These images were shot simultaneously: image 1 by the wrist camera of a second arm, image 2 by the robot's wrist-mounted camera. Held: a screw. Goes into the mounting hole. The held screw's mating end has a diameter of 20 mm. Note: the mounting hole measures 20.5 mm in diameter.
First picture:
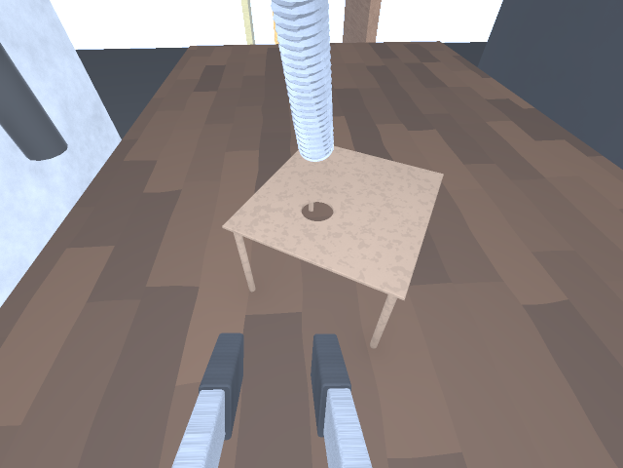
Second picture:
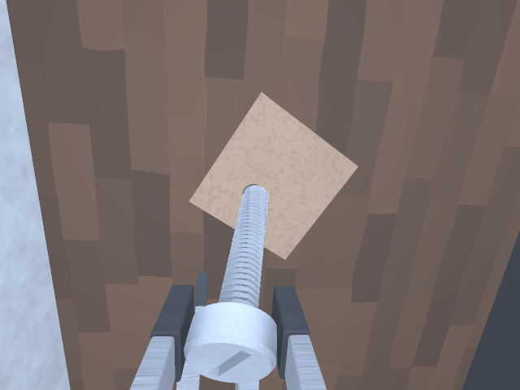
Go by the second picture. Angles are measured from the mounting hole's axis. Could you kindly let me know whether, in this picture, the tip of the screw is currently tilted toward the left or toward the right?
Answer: The tip is tilted toward the right.
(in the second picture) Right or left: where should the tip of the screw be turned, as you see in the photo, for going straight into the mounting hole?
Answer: left
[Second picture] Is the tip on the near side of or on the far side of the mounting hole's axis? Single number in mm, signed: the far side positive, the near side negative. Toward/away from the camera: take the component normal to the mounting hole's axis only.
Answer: -10.0
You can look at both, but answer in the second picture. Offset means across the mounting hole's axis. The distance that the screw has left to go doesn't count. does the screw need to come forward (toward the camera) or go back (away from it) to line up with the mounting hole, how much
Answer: back, 10.0 mm
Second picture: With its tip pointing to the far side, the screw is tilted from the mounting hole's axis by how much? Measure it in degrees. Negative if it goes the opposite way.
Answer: -17
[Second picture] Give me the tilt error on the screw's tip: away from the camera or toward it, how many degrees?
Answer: Toward the camera, 17°
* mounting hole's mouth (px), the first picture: (317, 210)
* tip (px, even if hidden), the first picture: (316, 148)
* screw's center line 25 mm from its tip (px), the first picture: (312, 113)
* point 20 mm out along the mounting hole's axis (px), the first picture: (318, 184)
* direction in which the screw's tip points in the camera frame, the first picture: [0.09, 0.40, 0.91]
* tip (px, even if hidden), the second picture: (255, 195)
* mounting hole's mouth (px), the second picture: (253, 194)
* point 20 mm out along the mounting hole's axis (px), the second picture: (254, 201)
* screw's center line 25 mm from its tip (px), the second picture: (252, 215)
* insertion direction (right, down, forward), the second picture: [-0.08, -0.28, 0.96]
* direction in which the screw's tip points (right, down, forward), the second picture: [0.06, -0.56, 0.83]
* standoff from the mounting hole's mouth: 37.4 mm
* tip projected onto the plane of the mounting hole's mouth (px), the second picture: (253, 184)
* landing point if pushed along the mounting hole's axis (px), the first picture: (315, 199)
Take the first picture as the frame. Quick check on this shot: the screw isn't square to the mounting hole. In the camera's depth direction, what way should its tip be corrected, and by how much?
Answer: Toward the camera, 19°
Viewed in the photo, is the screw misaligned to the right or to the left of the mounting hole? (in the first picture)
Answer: Left
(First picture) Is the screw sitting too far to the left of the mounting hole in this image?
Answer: Yes
